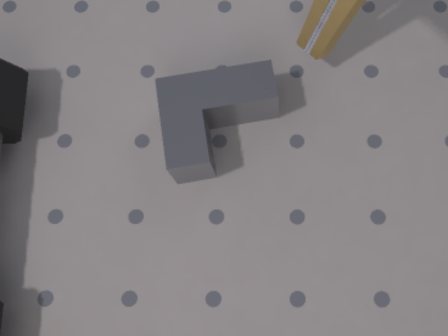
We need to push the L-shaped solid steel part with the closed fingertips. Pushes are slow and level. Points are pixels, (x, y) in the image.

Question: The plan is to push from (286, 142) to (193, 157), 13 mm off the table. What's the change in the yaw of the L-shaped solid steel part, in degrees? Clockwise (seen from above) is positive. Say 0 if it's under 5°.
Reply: 16
